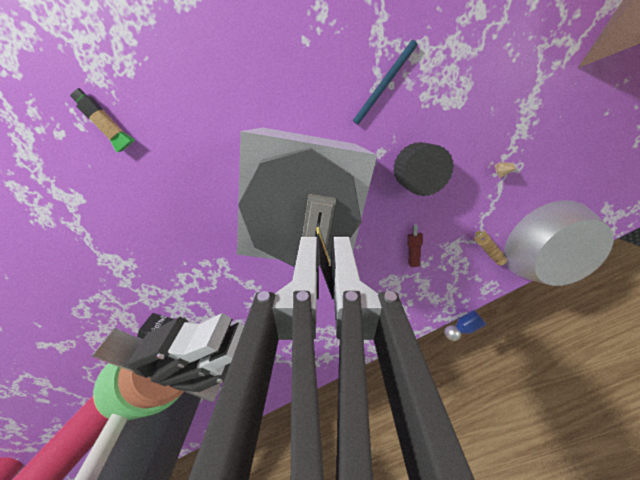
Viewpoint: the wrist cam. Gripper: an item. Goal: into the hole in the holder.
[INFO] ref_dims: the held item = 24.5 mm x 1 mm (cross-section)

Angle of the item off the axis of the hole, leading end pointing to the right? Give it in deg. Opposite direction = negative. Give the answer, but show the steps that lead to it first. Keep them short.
Leading end at (323, 240)
30 mm back along its center line: (325, 275)
If it were straight, that would be at (326, 267)
The difference has a component of 1.4 px to the left
At about 2.05 px/mm, that's 1.4 / 2.05 = 0.7 mm
Its rear end leans asin(0.7 / 30) = 1° that way, so its leading end points to the right
=> 1
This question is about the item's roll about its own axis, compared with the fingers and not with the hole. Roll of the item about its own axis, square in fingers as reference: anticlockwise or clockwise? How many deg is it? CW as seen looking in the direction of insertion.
anticlockwise, 16 degrees
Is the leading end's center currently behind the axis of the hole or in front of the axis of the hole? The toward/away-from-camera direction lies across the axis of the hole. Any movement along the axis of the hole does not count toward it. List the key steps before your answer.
Leading end at (323, 240), hole at (317, 231)
Gap along the axis ≈ 11.3 mm
Pushed straight in, it lands at (322, 232)
Its miss has a component of 1.7 px away from the viewer
Scale that way ≈ 1.45 px/mm
Offset = 1.7 / 1.45 = 1.2 mm
=> behind
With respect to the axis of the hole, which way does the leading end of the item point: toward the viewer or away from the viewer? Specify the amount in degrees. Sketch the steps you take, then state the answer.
Leading end at (323, 240)
30 mm back along its center line: (325, 275)
If it were straight, that would be at (326, 267)
The difference has a component of 8.3 px away from the viewer
At about 1.74 px/mm, that's 8.3 / 1.74 = 4.8 mm
Its rear end leans asin(4.8 / 30) = 9° that way, so its leading end points toward the viewer
=> toward, 9 degrees
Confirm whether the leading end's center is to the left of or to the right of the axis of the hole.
right
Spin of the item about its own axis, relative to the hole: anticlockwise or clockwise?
anticlockwise
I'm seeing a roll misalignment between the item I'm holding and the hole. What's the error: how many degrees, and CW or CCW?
26° CCW
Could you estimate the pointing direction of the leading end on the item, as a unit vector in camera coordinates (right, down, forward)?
[-0.04, -0.57, 0.82]
